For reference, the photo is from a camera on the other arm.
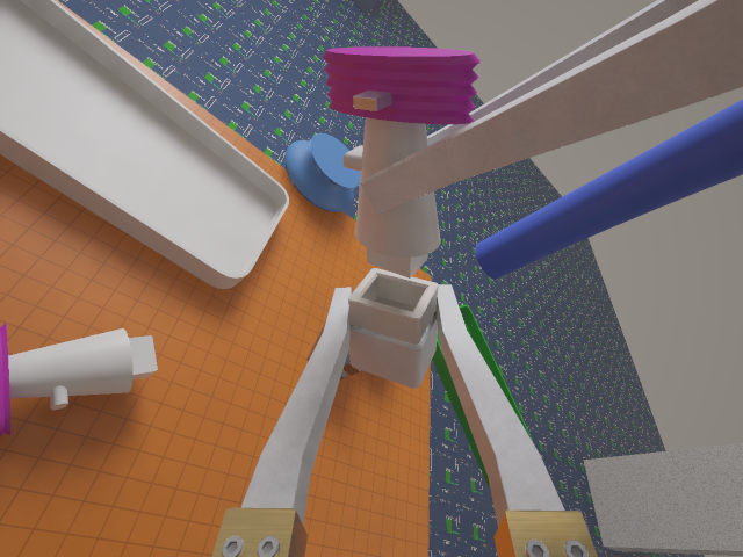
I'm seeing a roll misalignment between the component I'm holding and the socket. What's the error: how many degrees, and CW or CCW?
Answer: 8.7° CW
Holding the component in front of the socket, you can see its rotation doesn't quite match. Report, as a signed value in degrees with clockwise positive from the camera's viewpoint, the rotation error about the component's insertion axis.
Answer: +8.7 degrees
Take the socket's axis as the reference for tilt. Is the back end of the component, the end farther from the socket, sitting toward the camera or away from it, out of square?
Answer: Toward the camera
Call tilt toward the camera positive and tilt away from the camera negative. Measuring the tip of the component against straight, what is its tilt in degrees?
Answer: -2.5°
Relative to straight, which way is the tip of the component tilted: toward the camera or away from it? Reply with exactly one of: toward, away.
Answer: away
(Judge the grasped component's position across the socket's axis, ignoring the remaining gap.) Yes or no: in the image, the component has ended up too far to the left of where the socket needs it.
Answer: No
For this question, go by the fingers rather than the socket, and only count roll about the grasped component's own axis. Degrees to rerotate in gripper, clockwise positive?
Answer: -12.9°
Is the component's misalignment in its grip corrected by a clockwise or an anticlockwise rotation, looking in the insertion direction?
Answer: Anticlockwise
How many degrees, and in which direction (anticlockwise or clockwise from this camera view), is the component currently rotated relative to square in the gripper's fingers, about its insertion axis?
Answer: 12.9°, clockwise
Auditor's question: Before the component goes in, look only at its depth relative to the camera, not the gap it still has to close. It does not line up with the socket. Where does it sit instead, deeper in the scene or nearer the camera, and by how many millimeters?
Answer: Deeper in the scene, 3 mm
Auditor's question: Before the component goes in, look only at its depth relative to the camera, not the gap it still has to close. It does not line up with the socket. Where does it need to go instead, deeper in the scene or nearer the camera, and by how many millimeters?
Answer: Nearer the camera, 3 mm
